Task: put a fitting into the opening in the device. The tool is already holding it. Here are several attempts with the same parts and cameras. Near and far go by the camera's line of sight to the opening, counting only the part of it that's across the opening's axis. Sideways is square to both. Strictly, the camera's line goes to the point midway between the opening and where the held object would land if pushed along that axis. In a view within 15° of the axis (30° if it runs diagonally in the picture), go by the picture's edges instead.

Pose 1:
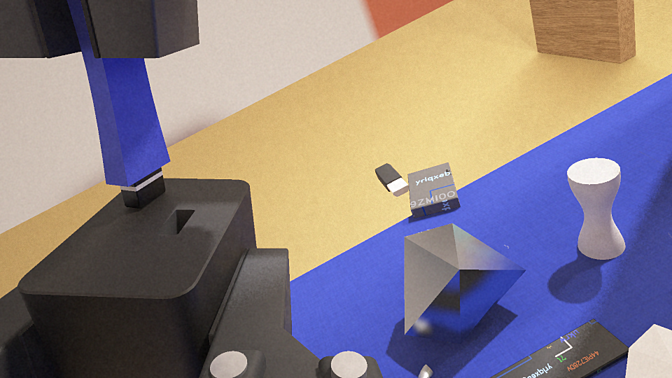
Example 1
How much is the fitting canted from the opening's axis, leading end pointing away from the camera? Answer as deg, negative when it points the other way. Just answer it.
-1.3
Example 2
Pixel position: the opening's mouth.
(176, 221)
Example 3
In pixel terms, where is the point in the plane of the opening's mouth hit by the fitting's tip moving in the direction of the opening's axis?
(146, 200)
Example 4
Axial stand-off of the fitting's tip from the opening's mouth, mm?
0.3 mm

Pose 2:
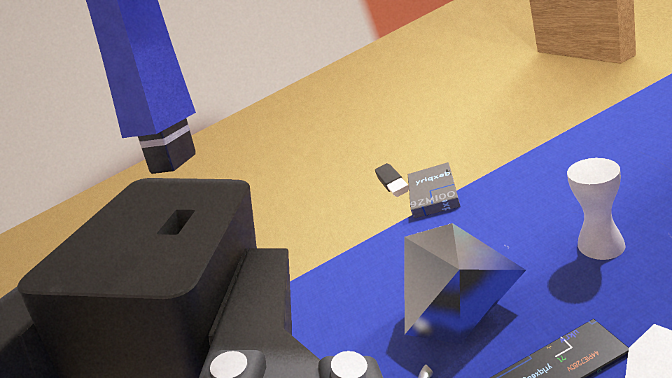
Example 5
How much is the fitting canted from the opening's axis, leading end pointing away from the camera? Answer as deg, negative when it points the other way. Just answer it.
-7.9
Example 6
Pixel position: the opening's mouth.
(176, 221)
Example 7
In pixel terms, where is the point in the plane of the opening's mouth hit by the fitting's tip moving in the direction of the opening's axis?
(192, 249)
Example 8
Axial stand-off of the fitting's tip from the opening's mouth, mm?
15.4 mm

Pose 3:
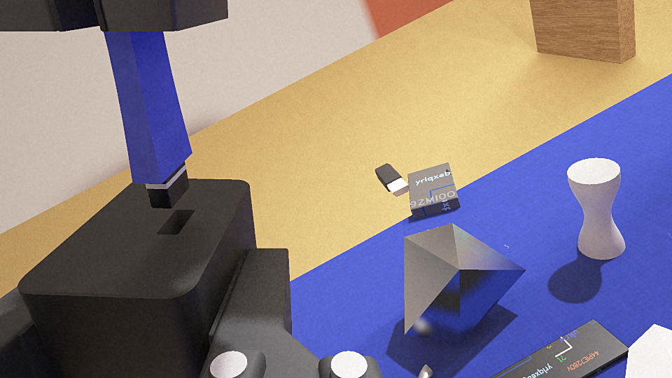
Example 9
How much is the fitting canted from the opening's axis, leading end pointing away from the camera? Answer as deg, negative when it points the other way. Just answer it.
0.0
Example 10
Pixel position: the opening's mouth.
(176, 221)
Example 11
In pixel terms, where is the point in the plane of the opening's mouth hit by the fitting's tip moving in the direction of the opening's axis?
(176, 221)
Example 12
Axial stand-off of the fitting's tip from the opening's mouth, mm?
5.1 mm

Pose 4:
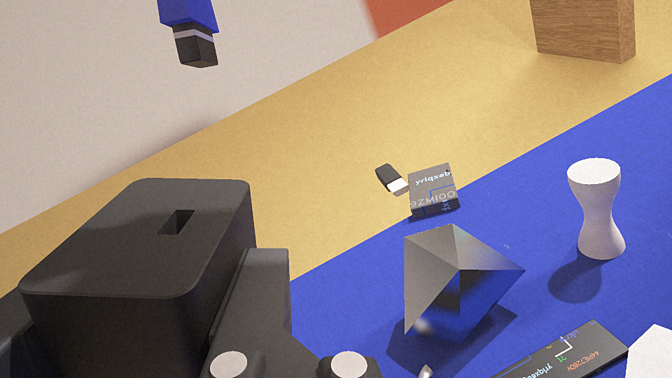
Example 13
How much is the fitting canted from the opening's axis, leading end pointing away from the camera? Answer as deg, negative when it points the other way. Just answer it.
-18.0
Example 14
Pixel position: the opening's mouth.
(176, 221)
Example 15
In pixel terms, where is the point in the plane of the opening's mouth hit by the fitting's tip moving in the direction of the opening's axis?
(221, 202)
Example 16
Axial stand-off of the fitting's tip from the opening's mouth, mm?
26.9 mm

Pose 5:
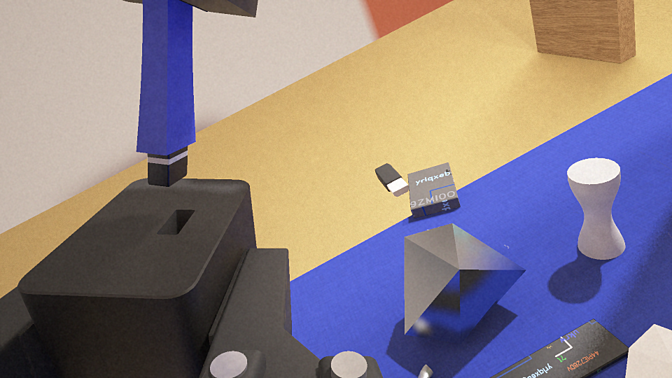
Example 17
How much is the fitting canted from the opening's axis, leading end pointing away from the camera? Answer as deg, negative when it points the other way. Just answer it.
-7.0
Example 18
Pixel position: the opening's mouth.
(176, 221)
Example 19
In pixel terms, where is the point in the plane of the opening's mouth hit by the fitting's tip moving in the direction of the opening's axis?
(177, 221)
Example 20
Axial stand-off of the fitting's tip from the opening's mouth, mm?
8.5 mm

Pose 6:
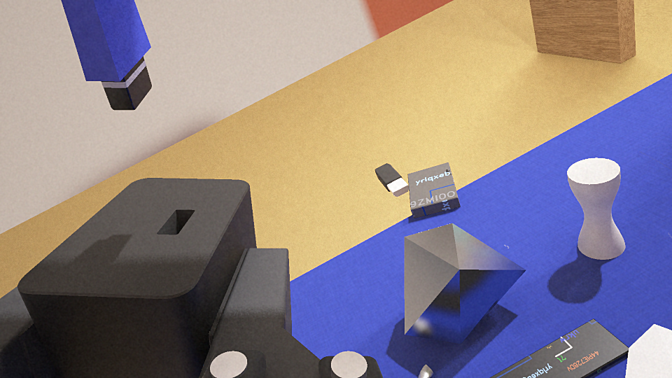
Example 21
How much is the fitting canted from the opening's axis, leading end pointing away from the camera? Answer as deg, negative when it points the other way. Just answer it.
12.2
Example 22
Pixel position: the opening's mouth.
(176, 221)
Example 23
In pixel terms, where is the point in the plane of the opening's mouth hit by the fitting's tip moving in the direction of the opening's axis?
(161, 217)
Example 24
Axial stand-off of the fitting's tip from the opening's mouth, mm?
22.7 mm

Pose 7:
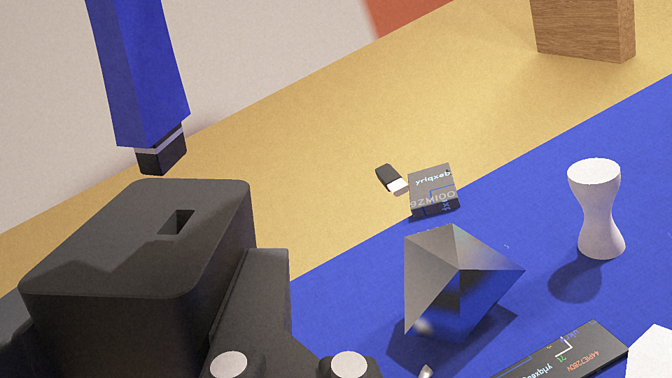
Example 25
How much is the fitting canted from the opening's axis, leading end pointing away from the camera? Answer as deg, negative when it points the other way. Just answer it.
5.1
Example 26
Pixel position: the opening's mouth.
(176, 221)
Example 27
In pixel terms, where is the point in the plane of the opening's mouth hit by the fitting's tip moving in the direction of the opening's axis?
(180, 234)
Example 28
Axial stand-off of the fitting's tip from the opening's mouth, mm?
13.7 mm

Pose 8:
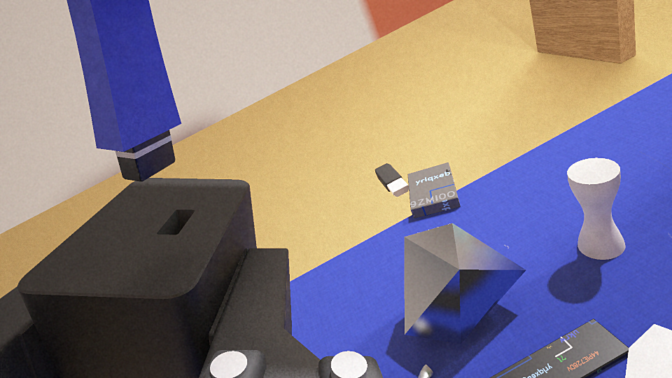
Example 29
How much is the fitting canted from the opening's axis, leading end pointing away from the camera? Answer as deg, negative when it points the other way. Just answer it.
0.0
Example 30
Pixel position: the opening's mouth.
(176, 221)
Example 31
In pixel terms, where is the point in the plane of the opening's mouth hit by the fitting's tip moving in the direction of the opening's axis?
(166, 234)
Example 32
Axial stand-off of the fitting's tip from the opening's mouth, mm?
12.4 mm
